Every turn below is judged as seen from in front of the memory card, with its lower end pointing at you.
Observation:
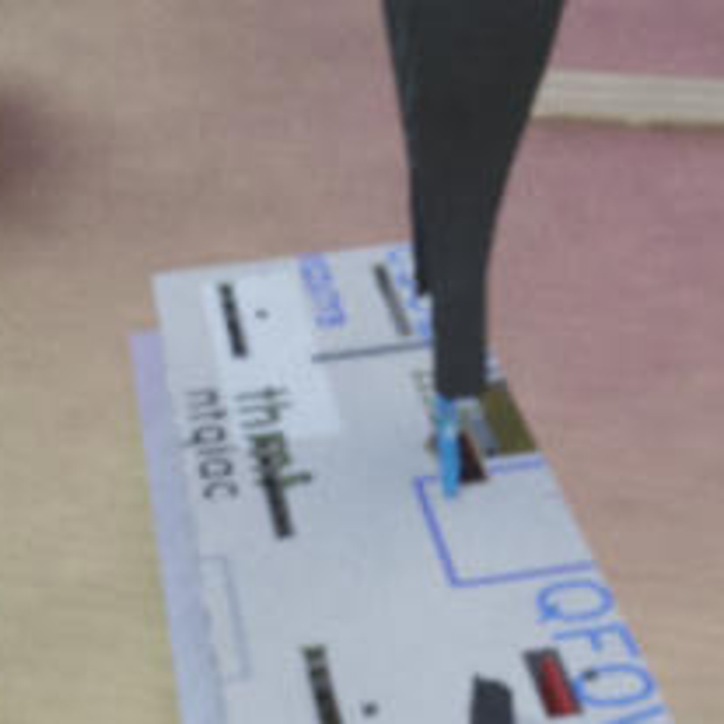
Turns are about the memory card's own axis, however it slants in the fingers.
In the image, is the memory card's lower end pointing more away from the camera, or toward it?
Away
